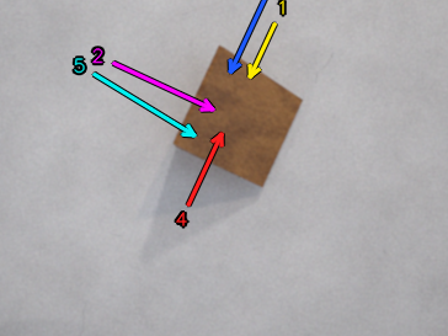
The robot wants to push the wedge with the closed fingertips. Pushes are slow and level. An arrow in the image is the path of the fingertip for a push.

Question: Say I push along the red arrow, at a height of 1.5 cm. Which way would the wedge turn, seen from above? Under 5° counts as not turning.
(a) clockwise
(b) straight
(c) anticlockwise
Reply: b
